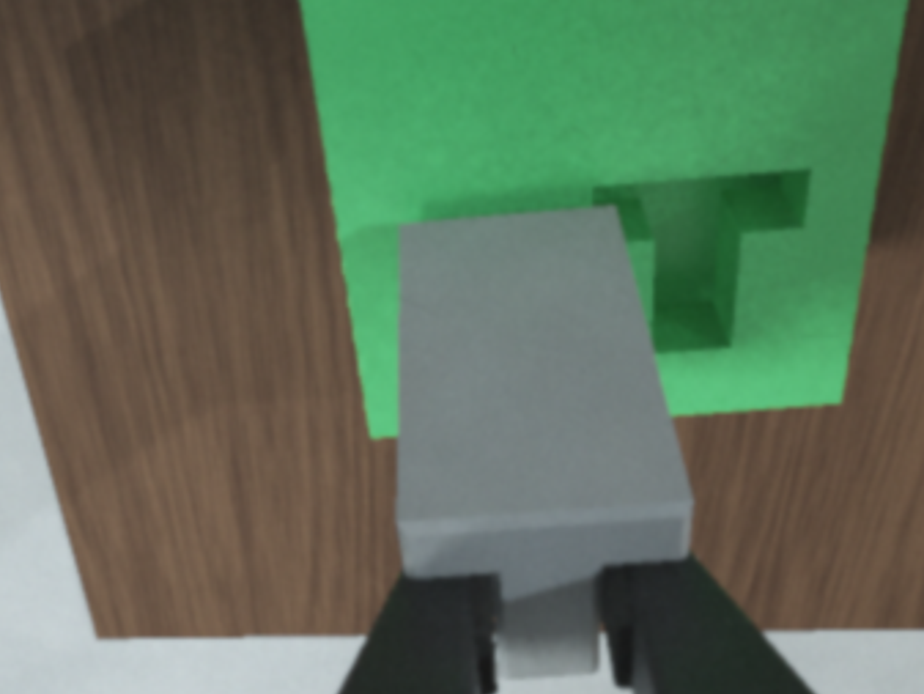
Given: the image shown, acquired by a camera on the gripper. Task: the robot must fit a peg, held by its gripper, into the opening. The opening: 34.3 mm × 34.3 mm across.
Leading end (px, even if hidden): (510, 293)
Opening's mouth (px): (696, 269)
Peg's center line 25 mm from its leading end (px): (523, 400)
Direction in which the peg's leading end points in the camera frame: [-0.03, -0.64, 0.77]
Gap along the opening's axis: 2.9 mm
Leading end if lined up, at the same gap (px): (699, 278)
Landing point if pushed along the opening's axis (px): (509, 284)

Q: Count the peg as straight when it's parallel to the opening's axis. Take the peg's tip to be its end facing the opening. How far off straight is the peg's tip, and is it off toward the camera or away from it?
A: 5.0°, toward the camera

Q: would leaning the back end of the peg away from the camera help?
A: no
